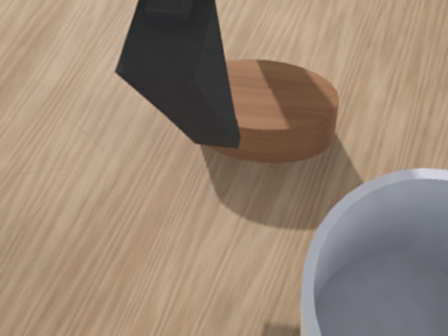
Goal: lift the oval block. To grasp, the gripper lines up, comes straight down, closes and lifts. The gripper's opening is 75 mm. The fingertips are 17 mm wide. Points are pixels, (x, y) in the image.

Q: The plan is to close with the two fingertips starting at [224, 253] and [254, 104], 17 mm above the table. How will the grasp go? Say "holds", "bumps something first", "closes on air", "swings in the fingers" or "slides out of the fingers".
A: bumps something first
